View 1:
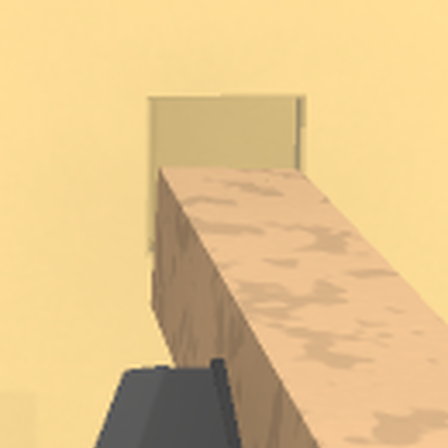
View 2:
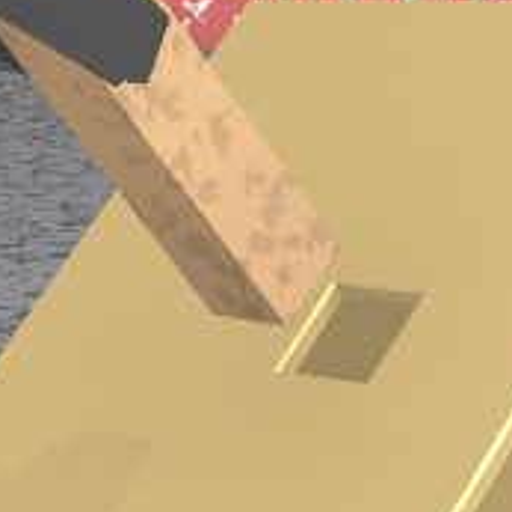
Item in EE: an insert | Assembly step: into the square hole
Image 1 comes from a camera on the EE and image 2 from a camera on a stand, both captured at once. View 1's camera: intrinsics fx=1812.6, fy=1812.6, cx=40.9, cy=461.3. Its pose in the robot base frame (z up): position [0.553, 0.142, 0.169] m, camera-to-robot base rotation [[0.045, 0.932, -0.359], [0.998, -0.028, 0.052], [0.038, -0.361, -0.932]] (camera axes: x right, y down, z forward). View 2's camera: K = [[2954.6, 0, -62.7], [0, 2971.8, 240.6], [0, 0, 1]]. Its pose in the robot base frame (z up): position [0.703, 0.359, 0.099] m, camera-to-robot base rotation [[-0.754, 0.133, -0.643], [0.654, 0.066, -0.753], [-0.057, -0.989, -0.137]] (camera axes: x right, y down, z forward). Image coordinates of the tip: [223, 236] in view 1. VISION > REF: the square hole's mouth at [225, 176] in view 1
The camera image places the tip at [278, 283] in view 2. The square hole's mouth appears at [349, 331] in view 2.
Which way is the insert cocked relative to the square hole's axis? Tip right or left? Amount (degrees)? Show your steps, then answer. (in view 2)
Tip at [278, 283]
20 mm back along its center line: [176, 146]
If it were straight, that would be at [180, 142]
The difference has a component of 5.4 px left
At about 10.61 px/mm, that's 5.4 / 10.61 = 0.5 mm
Its back end leans asin(0.5 / 20) = 1° that way, so its tip points right
=> Right, 1°

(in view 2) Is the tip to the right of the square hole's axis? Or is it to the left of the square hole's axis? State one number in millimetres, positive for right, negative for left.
-3.1

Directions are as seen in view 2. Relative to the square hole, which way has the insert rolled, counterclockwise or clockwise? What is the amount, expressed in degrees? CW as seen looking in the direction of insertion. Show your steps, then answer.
Across its tip, its midline runs from [254, 320] to [303, 247]
Matched to the square hole, that would run from [255, 320] to [301, 247]
So it's rolled about 3° clockwise
=> Clockwise, 3°

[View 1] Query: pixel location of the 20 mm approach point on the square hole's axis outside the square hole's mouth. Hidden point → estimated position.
[271, 227]

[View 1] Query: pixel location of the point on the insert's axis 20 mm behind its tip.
[270, 310]

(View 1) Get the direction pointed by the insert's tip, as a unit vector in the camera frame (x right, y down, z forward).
[-0.05, -0.34, 0.94]

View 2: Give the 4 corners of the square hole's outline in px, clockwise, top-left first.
[334, 283], [422, 292], [366, 381], [278, 369]

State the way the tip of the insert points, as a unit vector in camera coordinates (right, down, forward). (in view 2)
[0.55, 0.66, 0.52]

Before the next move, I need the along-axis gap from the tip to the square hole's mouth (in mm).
9.9 mm

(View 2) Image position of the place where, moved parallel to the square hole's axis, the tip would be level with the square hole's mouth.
[325, 349]

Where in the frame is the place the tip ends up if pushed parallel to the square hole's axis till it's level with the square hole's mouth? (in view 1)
[204, 211]

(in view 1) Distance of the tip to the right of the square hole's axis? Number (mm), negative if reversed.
-1.5

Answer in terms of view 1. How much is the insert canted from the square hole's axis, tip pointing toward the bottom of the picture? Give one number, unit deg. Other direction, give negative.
-1
